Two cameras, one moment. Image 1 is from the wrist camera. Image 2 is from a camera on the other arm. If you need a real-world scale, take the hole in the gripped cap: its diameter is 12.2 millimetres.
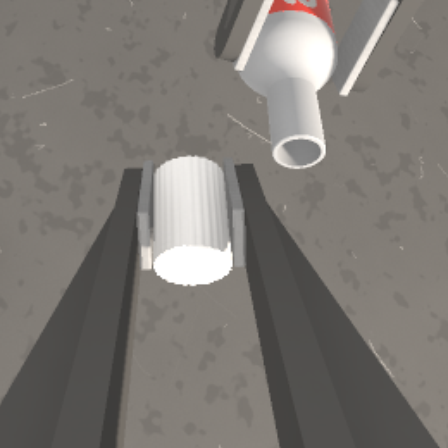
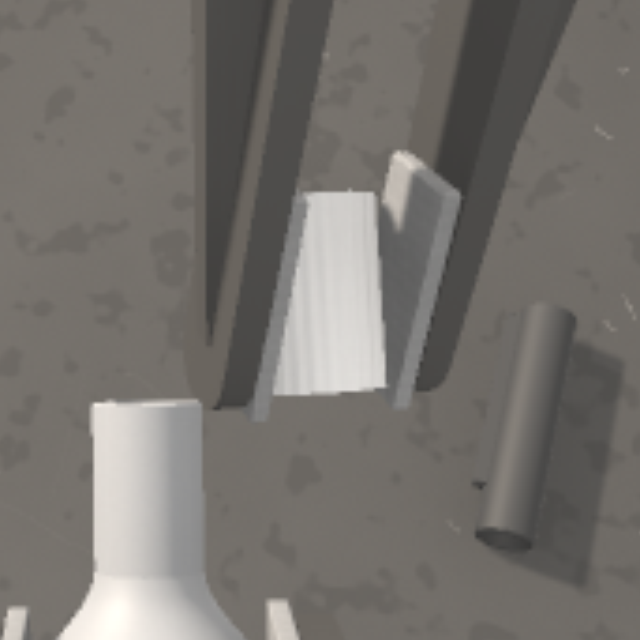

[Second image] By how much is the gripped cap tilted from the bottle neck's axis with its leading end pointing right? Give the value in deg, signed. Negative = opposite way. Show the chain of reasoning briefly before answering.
Leading end at [316, 390]
10 mm back along its center line: [310, 302]
If it were straight, that would be at [315, 302]
The difference has a component of 4.5 px left
At about 8.82 px/mm, that's 4.5 / 8.82 = 0.5 mm
Its back end leans asin(0.5 / 10) = 3° that way, so its leading end points right
=> 3

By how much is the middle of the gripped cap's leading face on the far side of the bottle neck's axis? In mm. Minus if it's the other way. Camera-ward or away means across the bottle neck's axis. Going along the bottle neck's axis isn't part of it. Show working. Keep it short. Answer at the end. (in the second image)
The second image: leading end at [316, 390], bottle neck at [146, 402]
The first image: leading end at [188, 177], bottle neck at [298, 152]
Let g be the gap along the axis, d the offset away from the second image's camera, and s the offset to the right in the second image
s ≈ 18.4 mm
In the second image it looks 1.1 mm out along the axis: 1.0 g + 0.03 d = 1.1
In the first image it looks -24.9 mm across the axis (right is positive): -0.55 d - 0.83 s = -24.9
Solving: g = 0.6 mm, d = 17.5 mm
=> 17.5
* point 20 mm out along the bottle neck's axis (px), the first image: [309, 235]
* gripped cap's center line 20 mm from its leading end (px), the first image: [192, 258]
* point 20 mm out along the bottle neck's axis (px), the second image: [144, 207]
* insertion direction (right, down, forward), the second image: [0.02, 1.00, 0.02]
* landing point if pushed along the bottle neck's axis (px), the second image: [316, 395]
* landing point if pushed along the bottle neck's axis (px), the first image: [188, 175]
